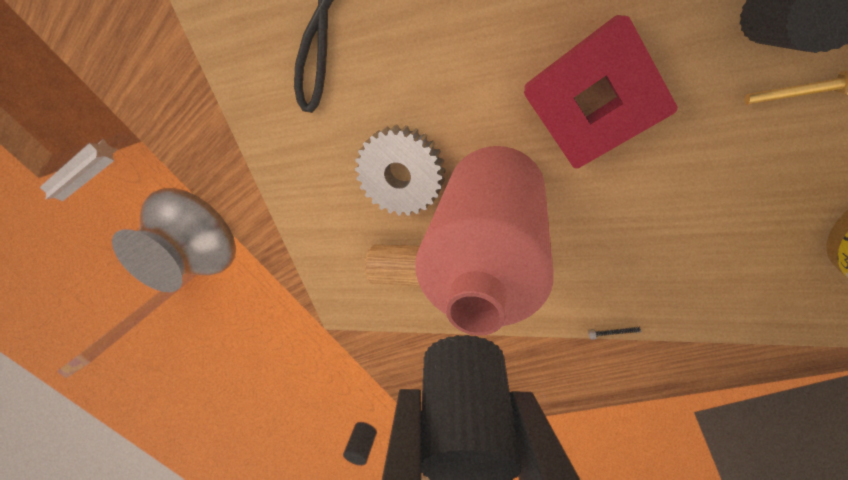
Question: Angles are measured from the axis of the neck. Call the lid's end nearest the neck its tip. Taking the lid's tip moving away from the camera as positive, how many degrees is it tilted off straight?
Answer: -6°
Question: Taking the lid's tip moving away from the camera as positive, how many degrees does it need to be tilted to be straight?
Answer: 6°
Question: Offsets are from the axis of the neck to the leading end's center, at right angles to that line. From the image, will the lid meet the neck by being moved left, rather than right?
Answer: No
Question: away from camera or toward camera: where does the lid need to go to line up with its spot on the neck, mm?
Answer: toward camera, 4.6 mm
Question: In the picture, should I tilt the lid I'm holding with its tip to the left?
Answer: No
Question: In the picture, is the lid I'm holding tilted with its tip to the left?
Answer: Yes
